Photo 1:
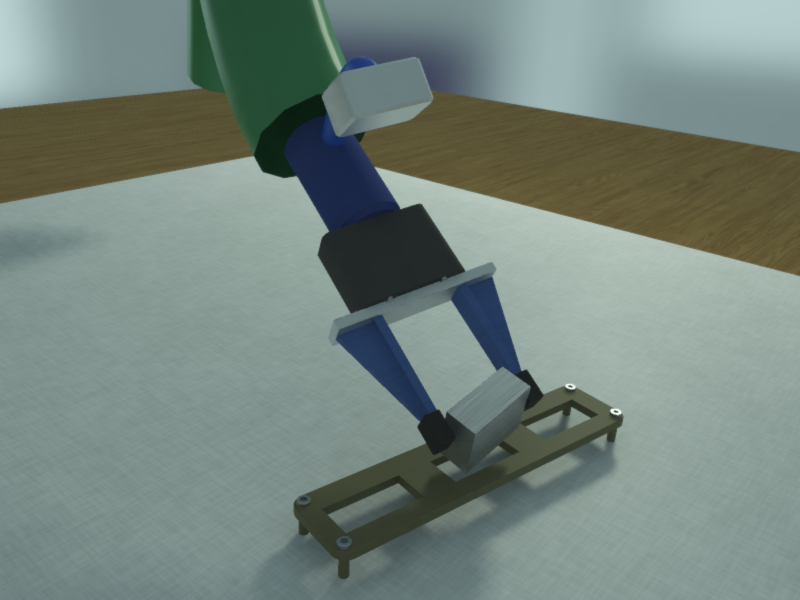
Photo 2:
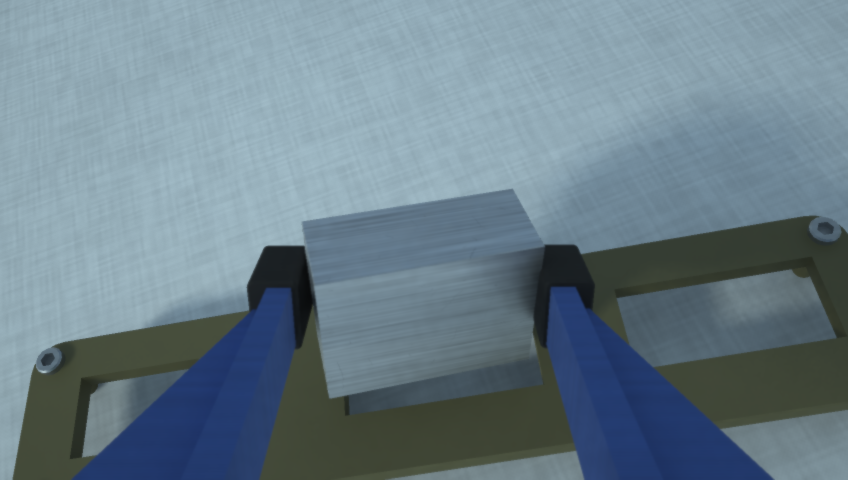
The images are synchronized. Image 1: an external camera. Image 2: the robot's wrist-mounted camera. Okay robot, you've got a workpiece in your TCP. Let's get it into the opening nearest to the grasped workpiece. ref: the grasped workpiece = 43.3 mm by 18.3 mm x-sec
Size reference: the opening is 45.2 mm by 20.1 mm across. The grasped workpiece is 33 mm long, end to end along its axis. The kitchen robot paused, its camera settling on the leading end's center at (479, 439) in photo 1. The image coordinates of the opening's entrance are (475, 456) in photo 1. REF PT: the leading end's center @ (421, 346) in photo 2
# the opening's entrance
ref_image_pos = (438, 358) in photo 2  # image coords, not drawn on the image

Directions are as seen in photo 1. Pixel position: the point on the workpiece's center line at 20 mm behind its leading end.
(485, 415)

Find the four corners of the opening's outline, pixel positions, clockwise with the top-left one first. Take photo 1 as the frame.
(429, 461), (493, 433), (519, 451), (455, 481)

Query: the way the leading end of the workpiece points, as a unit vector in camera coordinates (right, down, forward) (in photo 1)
[-0.07, 0.73, 0.68]

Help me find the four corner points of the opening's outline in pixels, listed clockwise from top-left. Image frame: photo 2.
(340, 334), (527, 303), (544, 384), (345, 415)

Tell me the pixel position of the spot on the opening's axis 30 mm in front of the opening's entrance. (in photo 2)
(417, 300)

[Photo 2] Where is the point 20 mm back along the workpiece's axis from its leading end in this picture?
(420, 281)

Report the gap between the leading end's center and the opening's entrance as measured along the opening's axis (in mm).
10

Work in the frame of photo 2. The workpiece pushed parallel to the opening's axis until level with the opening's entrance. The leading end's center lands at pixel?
(427, 362)

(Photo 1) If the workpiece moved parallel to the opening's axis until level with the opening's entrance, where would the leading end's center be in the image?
(478, 454)

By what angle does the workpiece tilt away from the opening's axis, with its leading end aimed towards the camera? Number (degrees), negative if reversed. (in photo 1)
-18.8

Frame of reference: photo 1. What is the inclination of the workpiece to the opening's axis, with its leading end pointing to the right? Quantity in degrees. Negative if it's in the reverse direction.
-4.7

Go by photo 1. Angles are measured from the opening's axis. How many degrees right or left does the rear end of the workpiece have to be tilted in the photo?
4.7° left.

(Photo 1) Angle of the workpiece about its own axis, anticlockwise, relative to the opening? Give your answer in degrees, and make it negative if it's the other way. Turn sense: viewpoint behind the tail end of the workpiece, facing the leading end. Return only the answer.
+9.1

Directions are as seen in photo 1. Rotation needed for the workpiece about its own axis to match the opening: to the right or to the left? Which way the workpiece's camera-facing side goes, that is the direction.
left

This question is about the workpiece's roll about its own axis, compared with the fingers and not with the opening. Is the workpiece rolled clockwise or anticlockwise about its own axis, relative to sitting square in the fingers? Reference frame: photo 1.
anticlockwise

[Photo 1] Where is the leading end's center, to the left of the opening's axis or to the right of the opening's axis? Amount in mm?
1 mm right

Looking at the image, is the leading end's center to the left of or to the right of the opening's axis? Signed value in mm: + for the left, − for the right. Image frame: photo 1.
-1

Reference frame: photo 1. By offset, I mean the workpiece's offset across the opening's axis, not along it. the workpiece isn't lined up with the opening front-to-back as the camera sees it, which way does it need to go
forward, toward the camera
